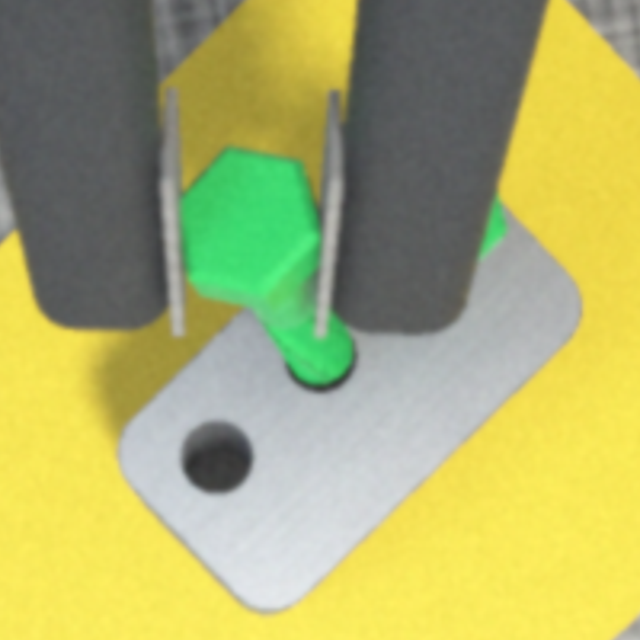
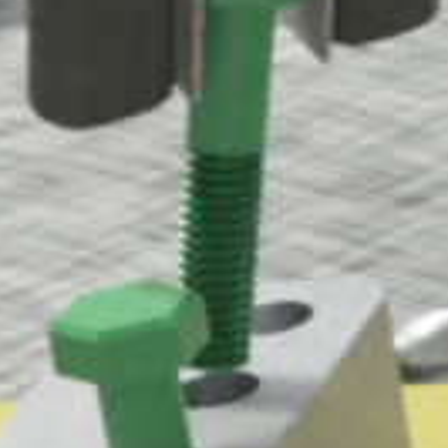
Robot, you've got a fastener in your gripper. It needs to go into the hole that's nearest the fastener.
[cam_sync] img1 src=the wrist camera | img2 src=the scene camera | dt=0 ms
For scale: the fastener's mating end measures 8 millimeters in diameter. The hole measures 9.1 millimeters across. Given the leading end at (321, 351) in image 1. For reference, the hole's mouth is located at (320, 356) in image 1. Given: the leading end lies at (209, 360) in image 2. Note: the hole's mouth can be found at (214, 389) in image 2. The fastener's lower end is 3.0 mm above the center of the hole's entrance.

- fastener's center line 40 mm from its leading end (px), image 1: (249, 227)
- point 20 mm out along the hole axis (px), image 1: (331, 316)
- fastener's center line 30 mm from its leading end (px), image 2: (231, 63)
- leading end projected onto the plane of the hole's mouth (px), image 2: (215, 388)
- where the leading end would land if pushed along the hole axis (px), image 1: (319, 356)
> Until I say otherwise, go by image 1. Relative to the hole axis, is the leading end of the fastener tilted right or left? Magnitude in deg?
right, 13°
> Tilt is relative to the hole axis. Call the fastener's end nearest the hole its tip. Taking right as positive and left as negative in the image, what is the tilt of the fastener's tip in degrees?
13°
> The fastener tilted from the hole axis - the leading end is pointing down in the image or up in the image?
down
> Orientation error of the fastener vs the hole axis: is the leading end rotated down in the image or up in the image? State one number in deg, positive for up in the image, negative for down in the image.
-4
